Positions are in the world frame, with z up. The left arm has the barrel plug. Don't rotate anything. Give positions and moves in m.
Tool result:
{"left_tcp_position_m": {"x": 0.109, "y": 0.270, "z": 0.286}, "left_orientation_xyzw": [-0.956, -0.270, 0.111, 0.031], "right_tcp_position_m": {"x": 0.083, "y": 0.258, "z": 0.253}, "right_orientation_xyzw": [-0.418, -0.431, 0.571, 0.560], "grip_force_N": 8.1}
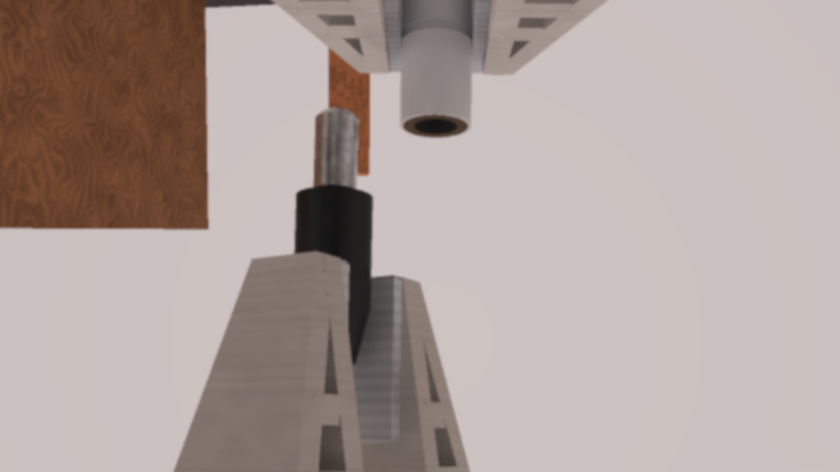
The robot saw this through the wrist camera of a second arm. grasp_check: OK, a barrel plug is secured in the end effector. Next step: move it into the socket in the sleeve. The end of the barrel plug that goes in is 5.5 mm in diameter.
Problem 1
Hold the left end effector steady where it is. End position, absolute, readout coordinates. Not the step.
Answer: {"x": 0.109, "y": 0.270, "z": 0.286}

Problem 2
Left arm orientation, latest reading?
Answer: [-0.956, -0.270, 0.111, 0.031]
